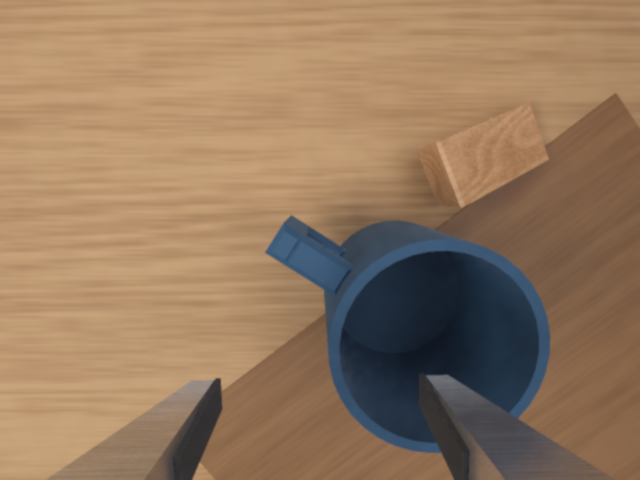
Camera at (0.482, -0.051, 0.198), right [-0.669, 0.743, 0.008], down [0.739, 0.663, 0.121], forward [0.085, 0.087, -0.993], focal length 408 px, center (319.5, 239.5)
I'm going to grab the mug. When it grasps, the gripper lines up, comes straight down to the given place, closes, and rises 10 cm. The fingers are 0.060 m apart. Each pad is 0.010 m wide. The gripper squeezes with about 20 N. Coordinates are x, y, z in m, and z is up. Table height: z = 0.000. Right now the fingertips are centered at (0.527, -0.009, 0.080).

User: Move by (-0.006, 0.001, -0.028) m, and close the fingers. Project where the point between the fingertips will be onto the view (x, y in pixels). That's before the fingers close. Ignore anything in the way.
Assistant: (333, 345)

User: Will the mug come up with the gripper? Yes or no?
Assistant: Yes

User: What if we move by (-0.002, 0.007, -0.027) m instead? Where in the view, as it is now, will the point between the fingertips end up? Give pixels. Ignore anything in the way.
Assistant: (338, 364)

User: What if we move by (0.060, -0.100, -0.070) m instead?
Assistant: (72, 274)
